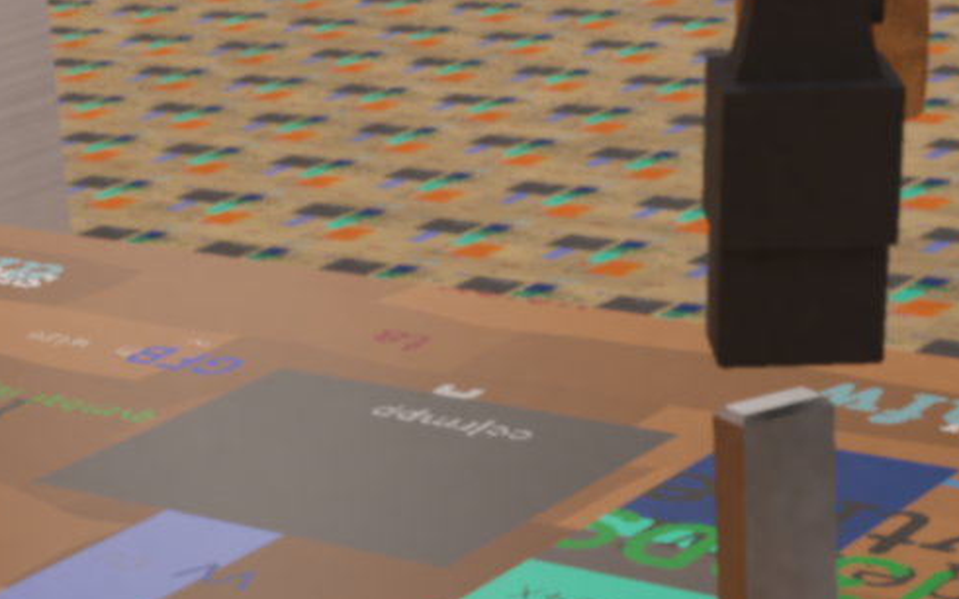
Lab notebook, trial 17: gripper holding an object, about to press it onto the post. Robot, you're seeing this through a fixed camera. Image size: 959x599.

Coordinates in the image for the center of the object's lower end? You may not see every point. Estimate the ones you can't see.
[793, 349]
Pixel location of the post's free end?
[773, 400]
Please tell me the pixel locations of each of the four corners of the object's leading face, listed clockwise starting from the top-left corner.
[704, 333], [866, 328], [885, 364], [717, 369]
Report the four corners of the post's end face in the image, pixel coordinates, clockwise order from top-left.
[724, 406], [801, 386], [822, 395], [744, 414]
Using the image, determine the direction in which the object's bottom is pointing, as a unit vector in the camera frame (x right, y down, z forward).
[0.03, 0.92, 0.40]
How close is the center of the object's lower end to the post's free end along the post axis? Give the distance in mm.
6 mm
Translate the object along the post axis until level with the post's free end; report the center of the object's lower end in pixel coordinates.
[794, 401]
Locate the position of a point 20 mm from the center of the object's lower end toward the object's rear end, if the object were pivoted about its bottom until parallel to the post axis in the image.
[790, 174]
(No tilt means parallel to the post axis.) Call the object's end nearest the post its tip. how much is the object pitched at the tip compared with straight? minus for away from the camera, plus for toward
-3°
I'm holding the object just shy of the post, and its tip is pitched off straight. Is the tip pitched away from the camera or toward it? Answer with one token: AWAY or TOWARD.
AWAY
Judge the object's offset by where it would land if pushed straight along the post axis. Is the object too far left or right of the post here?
right
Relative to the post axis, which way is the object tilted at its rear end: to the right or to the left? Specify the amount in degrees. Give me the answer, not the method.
3 deg right
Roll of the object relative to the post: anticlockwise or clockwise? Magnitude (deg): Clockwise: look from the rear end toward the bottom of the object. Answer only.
28 deg clockwise
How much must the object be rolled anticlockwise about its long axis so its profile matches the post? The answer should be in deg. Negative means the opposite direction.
+28
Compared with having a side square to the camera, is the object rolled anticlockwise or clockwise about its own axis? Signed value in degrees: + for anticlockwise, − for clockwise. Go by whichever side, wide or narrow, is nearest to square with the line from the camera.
+9
